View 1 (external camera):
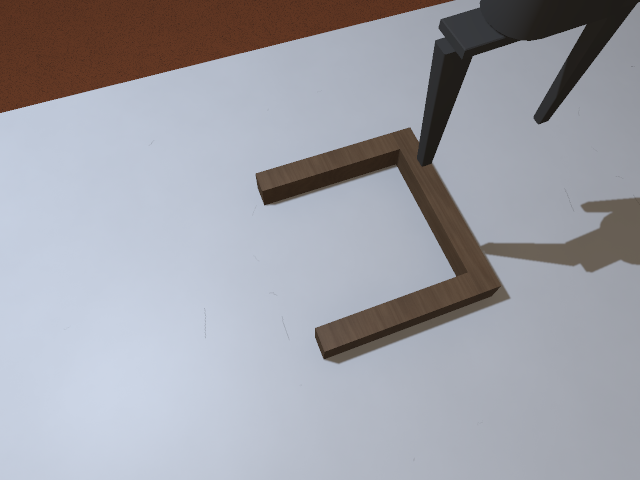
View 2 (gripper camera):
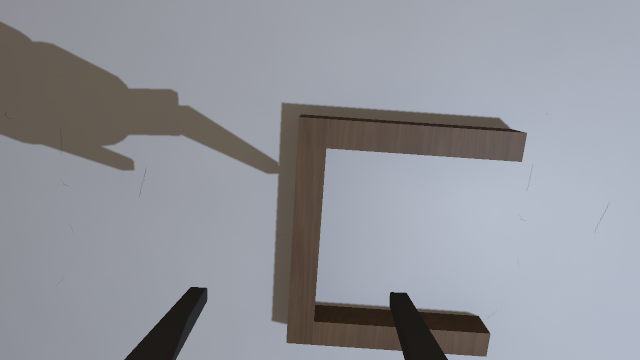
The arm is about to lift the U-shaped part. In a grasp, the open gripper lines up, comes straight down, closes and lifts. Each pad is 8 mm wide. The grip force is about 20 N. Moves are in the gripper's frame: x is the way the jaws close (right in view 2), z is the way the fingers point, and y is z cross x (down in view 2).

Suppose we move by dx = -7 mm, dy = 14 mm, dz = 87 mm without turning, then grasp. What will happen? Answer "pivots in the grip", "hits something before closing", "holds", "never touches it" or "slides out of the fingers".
never touches it
